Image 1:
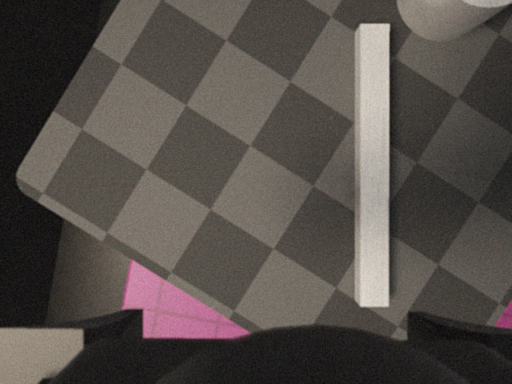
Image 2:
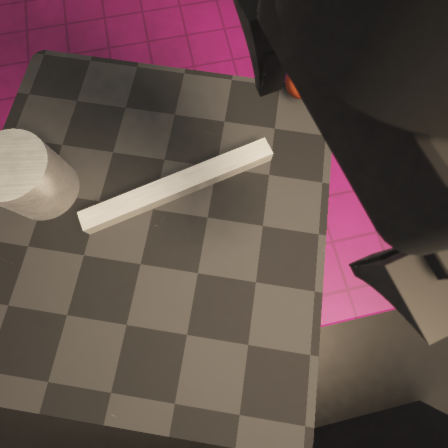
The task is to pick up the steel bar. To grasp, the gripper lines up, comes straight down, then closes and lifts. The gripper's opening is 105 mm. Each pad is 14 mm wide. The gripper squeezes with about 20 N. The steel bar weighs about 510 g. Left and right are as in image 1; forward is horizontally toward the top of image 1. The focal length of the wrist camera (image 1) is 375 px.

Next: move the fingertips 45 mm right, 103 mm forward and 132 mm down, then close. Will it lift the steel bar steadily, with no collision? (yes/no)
no

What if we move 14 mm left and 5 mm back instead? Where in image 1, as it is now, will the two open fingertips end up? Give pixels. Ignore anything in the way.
(108, 338) and (371, 341)
